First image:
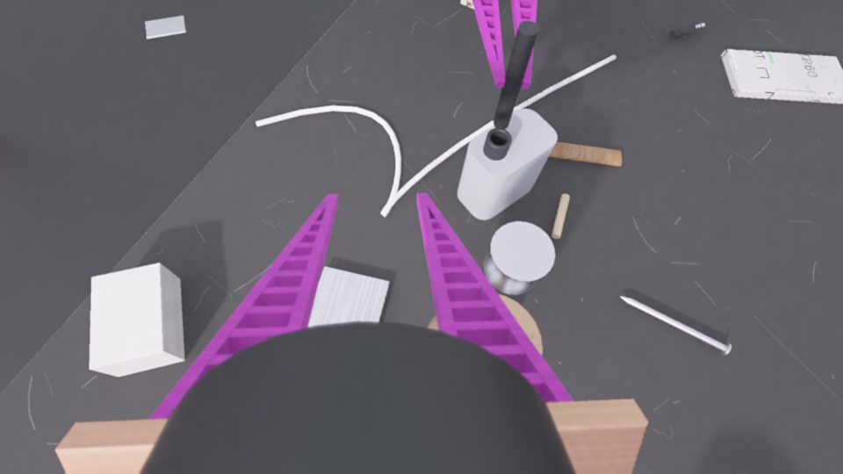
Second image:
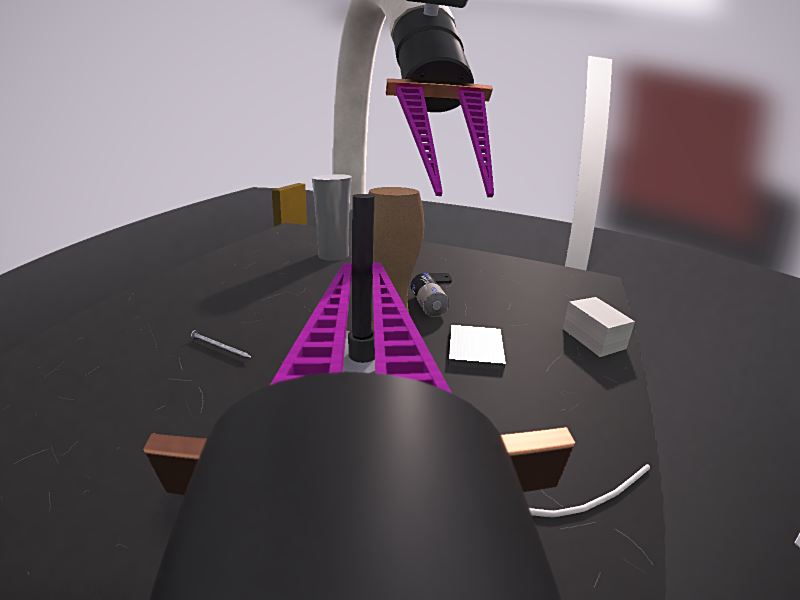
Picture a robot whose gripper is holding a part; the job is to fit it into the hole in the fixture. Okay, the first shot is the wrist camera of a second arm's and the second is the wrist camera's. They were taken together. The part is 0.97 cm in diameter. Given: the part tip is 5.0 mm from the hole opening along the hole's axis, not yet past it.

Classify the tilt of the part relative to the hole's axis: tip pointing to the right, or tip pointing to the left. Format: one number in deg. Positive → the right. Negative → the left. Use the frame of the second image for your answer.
-1
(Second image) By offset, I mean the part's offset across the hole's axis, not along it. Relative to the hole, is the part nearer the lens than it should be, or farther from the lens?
Nearer
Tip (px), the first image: x=500, y=123
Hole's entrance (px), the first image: x=499, y=137
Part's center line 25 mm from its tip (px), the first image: x=509, y=93
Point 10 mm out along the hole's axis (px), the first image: x=502, y=127
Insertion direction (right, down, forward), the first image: [-0.05, 0.42, 0.91]
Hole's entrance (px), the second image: x=362, y=333
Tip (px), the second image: x=361, y=332
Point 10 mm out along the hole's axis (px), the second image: x=362, y=317
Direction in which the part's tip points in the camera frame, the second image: [-0.05, 0.90, 0.43]
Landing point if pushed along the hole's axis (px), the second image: x=361, y=340
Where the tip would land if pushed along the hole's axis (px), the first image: x=499, y=128
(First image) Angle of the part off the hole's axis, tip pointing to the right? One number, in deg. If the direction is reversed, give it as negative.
1
